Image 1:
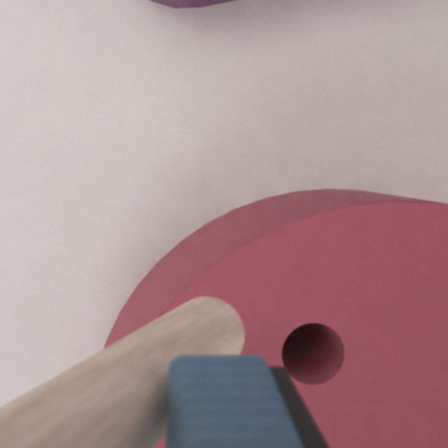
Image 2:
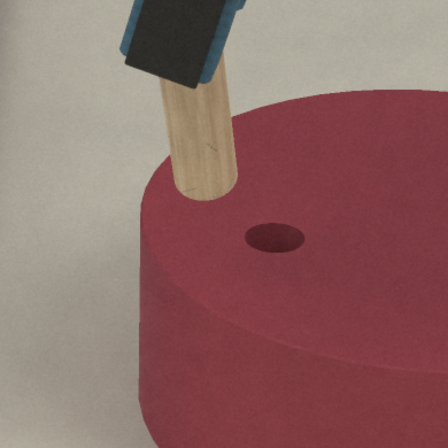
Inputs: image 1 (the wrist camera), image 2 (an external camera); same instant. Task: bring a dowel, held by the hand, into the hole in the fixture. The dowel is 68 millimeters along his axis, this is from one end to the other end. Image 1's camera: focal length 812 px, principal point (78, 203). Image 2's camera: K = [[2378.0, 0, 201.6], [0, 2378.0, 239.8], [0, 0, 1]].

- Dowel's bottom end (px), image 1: (207, 333)
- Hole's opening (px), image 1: (313, 353)
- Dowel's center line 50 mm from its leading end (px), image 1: (71, 440)
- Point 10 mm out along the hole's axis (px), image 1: (331, 370)
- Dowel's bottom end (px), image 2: (205, 176)
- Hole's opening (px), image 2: (274, 237)
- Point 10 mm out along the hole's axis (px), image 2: (276, 186)
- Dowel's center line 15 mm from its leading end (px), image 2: (197, 113)
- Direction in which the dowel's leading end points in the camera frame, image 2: [0.09, 0.63, 0.77]
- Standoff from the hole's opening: 22.0 mm
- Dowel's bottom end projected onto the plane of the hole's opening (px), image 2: (202, 293)
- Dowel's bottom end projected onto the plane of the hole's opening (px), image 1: (186, 303)
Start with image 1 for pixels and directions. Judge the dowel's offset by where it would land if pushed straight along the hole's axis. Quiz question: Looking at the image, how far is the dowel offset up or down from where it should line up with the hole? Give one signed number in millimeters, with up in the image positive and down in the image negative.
+8.5 mm
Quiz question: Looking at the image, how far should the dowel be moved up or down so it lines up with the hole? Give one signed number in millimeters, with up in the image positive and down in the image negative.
-8.5 mm
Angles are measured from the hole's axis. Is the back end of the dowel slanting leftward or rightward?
It slants leftward.
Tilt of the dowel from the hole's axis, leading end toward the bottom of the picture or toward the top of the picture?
Down
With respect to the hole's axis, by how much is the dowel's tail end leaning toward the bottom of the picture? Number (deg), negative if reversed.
-2
